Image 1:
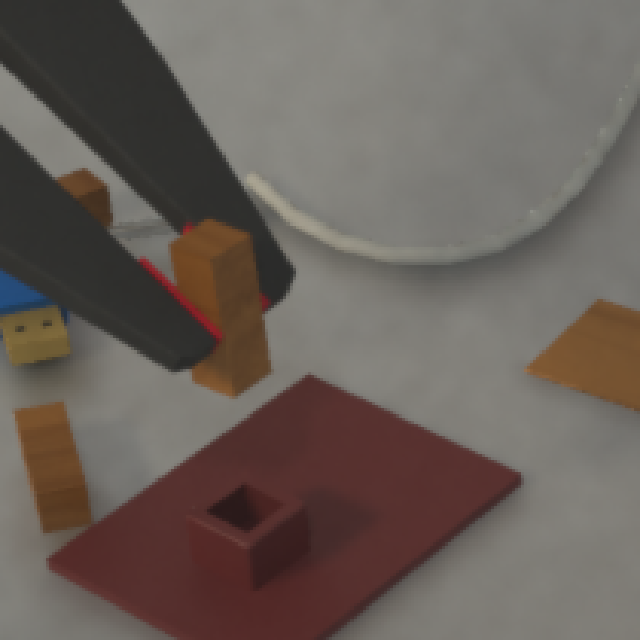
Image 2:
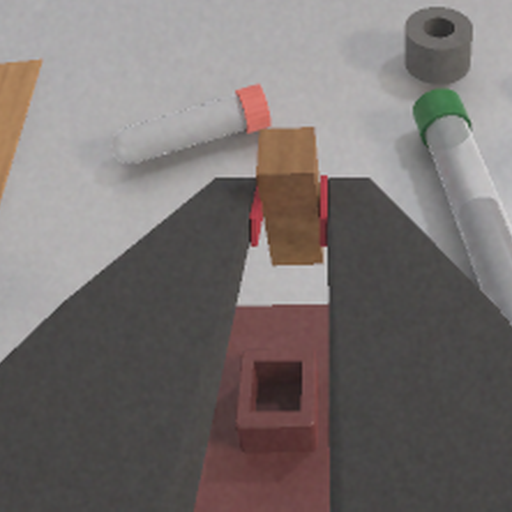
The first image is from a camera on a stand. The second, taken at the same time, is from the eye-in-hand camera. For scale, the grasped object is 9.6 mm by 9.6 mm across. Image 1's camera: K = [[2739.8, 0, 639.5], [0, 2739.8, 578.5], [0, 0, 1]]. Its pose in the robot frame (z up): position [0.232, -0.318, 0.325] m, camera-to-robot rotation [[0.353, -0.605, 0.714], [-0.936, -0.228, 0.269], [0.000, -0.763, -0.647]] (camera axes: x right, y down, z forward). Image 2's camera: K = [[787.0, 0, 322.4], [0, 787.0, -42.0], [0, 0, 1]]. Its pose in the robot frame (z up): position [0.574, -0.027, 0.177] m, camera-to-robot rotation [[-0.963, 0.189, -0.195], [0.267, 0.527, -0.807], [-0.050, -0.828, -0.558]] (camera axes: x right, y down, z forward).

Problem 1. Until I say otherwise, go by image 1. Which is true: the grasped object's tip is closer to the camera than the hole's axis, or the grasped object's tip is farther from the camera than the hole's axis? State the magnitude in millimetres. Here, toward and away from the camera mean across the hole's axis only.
10.3 mm closer
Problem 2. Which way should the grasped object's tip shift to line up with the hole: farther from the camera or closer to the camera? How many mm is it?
10.3 mm farther
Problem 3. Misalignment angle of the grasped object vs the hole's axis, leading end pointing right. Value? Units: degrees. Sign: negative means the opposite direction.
2
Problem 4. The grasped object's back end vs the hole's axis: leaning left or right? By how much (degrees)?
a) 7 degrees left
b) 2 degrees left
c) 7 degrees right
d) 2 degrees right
b
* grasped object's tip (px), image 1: [232, 377]
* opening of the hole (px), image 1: [245, 507]
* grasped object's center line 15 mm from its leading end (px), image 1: [220, 301]
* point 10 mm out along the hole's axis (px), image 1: [240, 464]
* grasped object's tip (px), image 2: [298, 241]
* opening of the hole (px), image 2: [276, 385]
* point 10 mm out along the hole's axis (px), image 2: [272, 359]
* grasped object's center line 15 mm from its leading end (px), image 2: [291, 193]
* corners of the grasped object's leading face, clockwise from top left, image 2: [274, 220], [323, 218], [323, 264], [271, 265]
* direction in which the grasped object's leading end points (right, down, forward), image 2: [0.06, 0.79, 0.61]
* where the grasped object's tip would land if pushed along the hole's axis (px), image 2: [309, 348]
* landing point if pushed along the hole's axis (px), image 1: [252, 543]
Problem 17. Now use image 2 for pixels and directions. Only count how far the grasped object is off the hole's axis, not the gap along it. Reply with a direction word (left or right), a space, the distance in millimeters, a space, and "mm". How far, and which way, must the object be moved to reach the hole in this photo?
left 7.9 mm
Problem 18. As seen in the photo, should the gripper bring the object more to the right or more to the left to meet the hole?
It should bring it more to the left.
